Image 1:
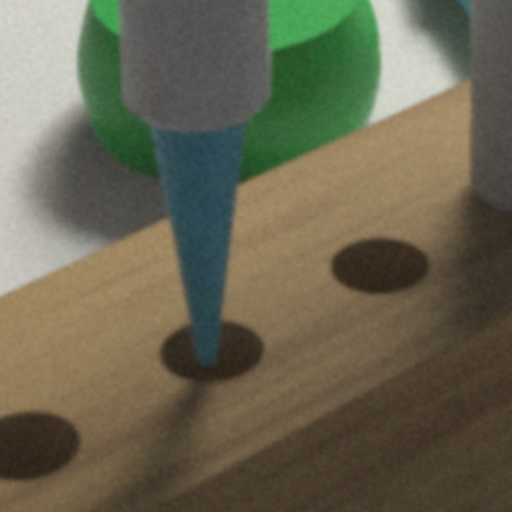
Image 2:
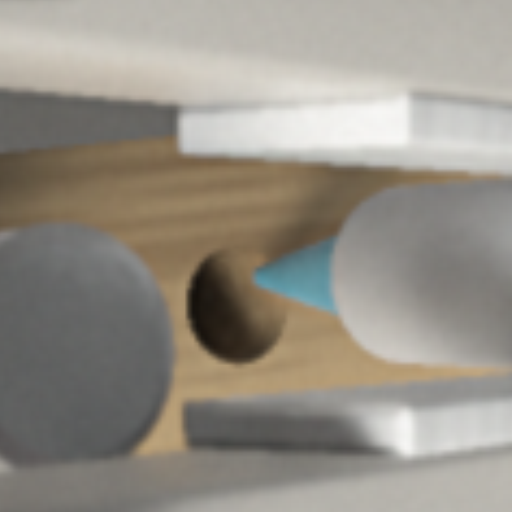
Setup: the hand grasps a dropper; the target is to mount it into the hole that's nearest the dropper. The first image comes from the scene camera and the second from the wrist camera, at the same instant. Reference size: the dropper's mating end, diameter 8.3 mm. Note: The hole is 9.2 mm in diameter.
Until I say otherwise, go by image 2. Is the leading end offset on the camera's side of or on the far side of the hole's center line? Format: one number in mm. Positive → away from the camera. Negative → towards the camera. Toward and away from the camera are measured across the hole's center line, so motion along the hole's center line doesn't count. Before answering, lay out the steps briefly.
Image 2: leading end at (262, 276), hole at (237, 305)
Image 1: leading end at (206, 359), hole at (211, 350)
Let g be the gap along the axis, d the offset away from image 2's camera, and s the offset downward in image 2
s ≈ -2.0 mm
In image 2 it looks 2.2 mm out along the axis: 0.44 g + 0.9 d + 0.01 s = 2.2
In image 1 it looks -0.7 mm out along the axis: 0.81 g - 0.33 d + 0.49 s = -0.7
Solving: g = 1.1 mm, d = 1.9 mm
Answer: 1.9
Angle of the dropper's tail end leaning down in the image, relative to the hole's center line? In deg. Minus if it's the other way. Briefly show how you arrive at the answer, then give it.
Leading end at (262, 276)
30 mm back along its center line: (436, 274)
If it were straight, that would be at (455, 252)
The difference has a component of 19.9 px down in the image
At about 14.94 px/mm, that's 19.9 / 14.94 = 1.3 mm
Its tail end leans asin(1.3 / 30) = 2° that way, so its leading end points up in the image
Answer: 2
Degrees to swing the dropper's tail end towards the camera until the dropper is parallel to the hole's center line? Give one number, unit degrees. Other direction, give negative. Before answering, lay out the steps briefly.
If it were straight, the dropper would be seen about 27° from end-on
It's seen about 24° from end-on
Its tail end leans 27 - 24 = 3° towards the camera, so its leading end points away from the camera
Answer: -3
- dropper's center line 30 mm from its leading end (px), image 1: (195, 44)
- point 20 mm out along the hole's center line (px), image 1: (200, 156)
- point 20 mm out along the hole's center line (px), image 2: (356, 293)
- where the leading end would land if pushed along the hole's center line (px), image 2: (255, 277)
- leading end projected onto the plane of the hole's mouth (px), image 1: (207, 370)
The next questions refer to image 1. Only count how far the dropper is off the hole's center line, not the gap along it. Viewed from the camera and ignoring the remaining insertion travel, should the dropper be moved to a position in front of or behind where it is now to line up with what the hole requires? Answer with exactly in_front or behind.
behind
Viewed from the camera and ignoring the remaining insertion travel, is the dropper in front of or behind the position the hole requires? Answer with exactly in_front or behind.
in_front
